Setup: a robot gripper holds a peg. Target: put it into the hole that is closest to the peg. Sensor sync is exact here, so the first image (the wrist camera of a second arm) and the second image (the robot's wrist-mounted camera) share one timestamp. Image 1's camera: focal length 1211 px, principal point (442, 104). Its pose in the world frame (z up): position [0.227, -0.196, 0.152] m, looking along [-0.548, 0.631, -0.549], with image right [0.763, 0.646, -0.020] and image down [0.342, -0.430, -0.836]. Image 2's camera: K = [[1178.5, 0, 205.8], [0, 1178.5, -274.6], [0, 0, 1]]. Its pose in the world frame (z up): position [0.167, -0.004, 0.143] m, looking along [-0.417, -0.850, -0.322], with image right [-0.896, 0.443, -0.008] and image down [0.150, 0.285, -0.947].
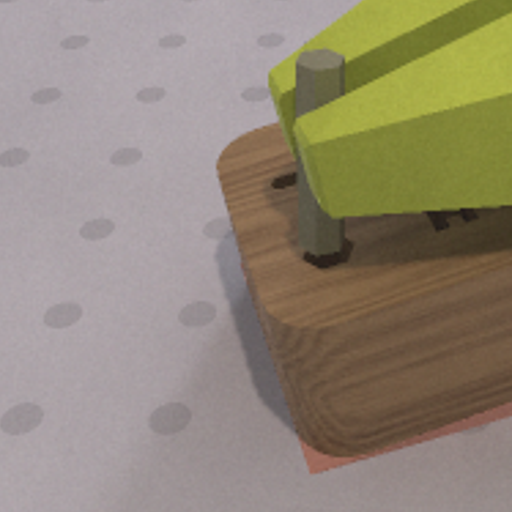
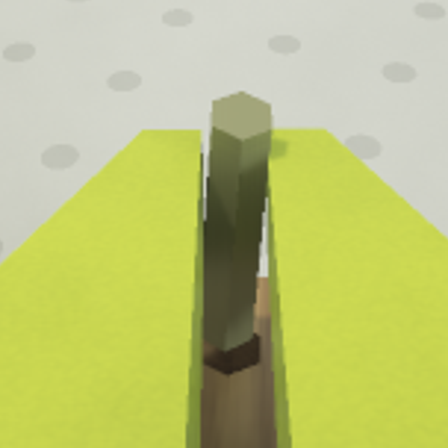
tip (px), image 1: (321, 242)
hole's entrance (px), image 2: (229, 347)
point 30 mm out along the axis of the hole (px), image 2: (229, 116)

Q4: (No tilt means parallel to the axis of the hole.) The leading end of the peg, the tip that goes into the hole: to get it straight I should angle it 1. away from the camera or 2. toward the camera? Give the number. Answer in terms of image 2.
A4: 2

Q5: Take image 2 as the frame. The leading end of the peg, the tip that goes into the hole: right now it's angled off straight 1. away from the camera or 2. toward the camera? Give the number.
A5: 1

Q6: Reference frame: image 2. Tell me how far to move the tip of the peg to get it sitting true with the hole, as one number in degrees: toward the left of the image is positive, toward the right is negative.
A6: -3°
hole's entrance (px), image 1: (328, 251)
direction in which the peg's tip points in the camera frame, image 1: [-0.04, 0.88, 0.47]

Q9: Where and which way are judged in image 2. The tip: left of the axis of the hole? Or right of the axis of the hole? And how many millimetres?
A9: 0.5 mm left
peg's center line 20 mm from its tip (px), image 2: (235, 194)

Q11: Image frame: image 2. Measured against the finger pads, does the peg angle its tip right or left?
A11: left
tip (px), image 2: (224, 323)

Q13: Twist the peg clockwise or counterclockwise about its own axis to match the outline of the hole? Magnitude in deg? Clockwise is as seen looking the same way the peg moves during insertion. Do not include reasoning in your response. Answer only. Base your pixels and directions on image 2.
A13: 3 degrees clockwise
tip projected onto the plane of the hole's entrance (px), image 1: (324, 254)
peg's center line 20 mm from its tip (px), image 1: (320, 128)

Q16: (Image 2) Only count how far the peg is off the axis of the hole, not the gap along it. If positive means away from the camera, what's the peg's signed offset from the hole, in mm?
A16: +0.8 mm

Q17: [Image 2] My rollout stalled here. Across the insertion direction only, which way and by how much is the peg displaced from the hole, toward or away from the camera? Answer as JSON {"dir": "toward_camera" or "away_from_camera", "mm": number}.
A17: {"dir": "away_from_camera", "mm": 0.8}
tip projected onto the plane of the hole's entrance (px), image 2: (224, 342)
